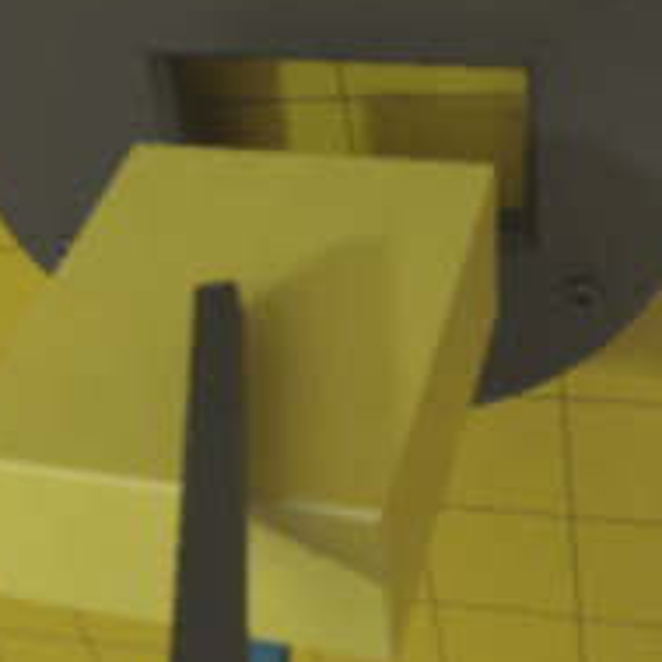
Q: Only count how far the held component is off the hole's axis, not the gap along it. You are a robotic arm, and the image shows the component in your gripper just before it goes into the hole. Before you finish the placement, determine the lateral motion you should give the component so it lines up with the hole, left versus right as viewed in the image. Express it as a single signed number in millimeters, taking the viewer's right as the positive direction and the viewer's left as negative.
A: -0.9 mm
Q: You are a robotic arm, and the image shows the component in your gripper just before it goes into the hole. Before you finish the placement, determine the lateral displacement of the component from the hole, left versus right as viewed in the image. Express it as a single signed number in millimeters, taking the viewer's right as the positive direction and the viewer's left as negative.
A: +0.9 mm
